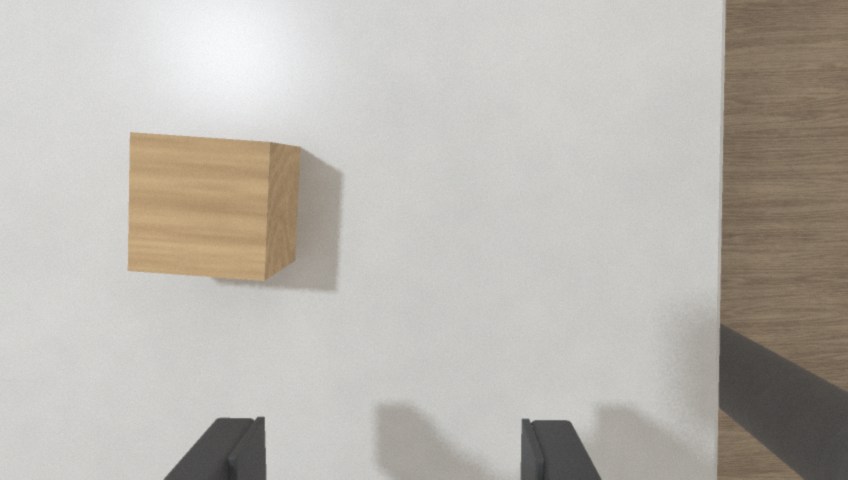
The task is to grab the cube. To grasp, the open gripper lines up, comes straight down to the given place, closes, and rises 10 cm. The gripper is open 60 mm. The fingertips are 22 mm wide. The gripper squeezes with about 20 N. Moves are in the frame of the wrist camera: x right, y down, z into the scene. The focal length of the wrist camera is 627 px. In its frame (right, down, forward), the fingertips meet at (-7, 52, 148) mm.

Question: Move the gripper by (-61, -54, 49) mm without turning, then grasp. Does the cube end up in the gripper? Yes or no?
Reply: Yes

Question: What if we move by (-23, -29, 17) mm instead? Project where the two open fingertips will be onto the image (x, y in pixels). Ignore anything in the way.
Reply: (195, 329) and (423, 330)

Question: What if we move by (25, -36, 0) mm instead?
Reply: (371, 311) and (626, 312)

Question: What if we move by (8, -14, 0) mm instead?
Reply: (299, 403) and (553, 405)

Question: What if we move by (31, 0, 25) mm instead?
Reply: (400, 429) and (618, 430)

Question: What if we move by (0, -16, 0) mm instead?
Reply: (266, 391) and (520, 393)

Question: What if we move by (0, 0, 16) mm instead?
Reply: (281, 440) and (511, 441)

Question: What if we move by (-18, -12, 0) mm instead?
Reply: (191, 410) and (445, 412)
